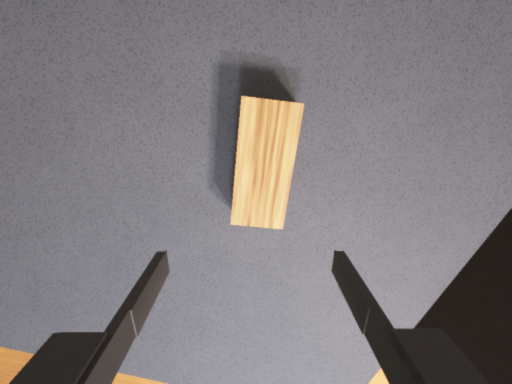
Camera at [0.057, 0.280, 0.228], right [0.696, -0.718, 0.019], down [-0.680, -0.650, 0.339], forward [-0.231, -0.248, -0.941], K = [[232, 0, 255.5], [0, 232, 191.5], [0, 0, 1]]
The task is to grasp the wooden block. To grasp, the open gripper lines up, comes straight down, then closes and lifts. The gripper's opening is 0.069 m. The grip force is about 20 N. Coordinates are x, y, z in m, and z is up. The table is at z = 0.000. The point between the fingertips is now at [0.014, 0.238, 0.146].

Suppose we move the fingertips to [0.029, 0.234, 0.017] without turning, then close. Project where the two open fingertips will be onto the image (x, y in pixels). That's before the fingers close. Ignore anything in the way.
[229, 167] and [303, 168]

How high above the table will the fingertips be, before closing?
0.017 m

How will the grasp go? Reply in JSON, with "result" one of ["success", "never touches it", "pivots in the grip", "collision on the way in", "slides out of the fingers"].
{"result": "success"}
